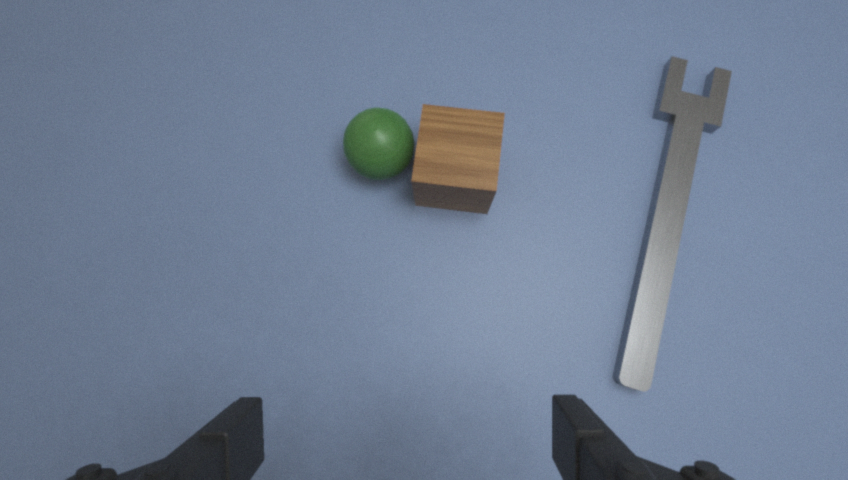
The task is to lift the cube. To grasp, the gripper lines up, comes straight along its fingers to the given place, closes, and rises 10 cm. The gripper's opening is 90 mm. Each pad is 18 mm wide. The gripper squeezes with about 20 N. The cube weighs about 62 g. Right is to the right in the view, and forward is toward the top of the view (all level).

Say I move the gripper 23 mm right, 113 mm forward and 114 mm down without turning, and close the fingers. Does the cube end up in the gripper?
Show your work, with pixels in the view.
Open fingertips: (384, 195) and (532, 192)
Their height above the table: 18 mm
Way in: clear.
The fingers overlap it by 30 mm from their tips.
Width at the pads: 48 mm
Once gripped, the pads press on it head-on.
Weight: about 62 g
Center of mass: (456, 162)
The pads can hold that.
Answer: Yes

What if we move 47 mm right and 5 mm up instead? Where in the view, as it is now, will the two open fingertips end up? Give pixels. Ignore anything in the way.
(412, 433) and (716, 431)

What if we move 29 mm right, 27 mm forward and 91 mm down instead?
(387, 340) and (561, 337)

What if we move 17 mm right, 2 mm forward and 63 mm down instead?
(354, 397) and (555, 395)

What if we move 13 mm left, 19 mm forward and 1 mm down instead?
(231, 366) and (508, 364)

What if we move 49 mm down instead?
(307, 406) and (522, 404)

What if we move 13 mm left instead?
(221, 428) and (508, 426)
